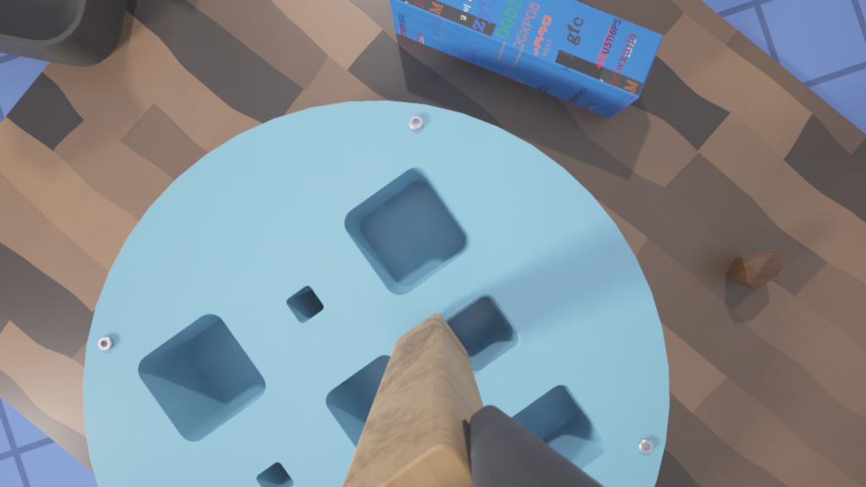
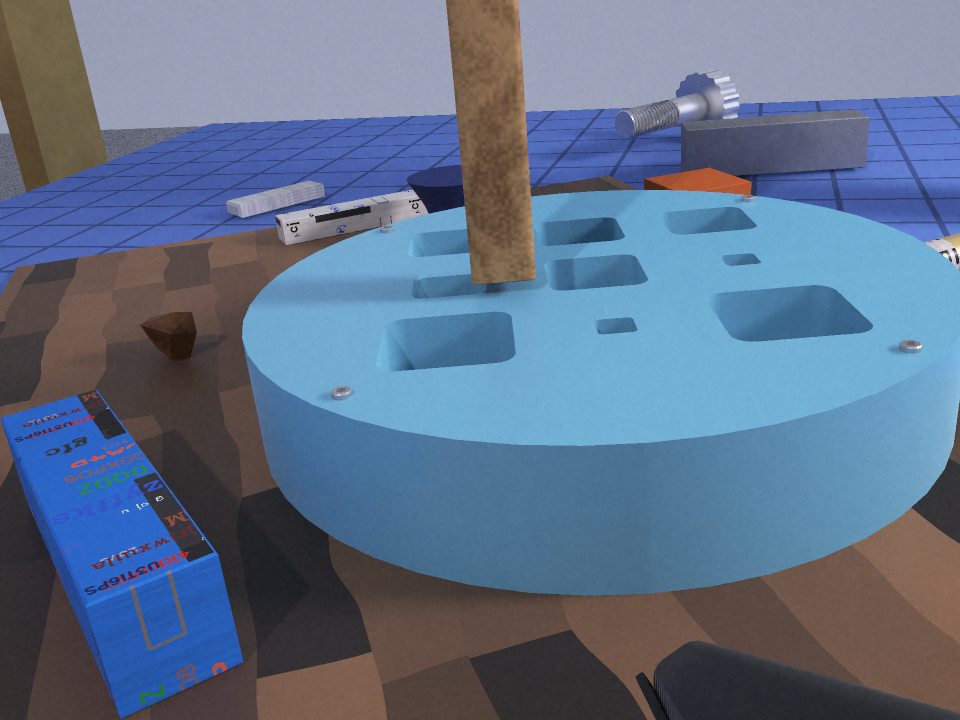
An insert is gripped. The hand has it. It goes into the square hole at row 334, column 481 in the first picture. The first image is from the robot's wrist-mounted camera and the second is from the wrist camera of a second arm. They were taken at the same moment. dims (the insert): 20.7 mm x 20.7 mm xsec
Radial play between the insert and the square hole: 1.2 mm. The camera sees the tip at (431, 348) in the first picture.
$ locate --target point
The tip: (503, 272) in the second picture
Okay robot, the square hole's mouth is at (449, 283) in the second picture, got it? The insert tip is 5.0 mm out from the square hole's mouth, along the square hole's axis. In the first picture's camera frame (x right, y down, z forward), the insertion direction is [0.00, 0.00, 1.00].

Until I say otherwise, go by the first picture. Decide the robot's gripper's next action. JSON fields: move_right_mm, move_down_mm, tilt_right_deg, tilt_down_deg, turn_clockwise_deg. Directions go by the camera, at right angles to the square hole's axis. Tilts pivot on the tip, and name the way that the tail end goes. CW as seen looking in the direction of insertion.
{"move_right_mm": 19.4, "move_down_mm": -4.3, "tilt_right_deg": 0, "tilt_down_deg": 0, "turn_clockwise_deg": 0}
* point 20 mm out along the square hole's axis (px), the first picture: (487, 346)
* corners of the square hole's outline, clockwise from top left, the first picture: (440, 327), (488, 293), (522, 341), (474, 375)
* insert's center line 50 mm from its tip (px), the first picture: (430, 393)
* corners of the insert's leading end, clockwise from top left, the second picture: (472, 265), (531, 260), (535, 280), (473, 285)
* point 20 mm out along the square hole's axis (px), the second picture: (443, 226)
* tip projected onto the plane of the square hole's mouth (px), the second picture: (504, 286)
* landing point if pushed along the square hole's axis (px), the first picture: (431, 345)
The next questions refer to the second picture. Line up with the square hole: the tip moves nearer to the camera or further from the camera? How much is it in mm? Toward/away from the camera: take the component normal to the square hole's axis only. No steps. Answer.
further, 8.1 mm
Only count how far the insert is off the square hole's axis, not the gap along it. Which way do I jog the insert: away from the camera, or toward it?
away
